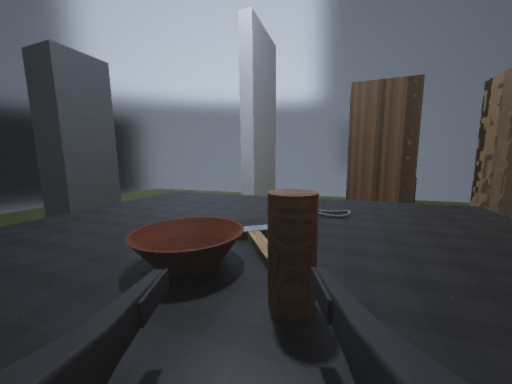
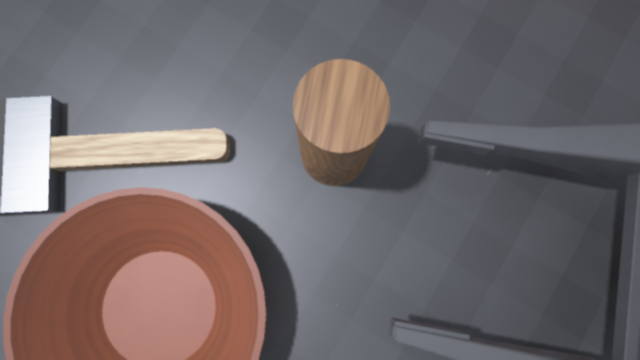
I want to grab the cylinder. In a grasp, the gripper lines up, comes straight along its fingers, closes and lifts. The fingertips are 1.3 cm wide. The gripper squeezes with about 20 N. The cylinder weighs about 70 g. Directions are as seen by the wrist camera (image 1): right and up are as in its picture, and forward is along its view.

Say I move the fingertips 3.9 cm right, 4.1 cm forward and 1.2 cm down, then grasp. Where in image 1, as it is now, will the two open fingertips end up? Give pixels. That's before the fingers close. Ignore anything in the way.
(237, 274) and (347, 272)

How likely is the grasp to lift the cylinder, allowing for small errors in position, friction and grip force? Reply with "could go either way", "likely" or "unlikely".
likely
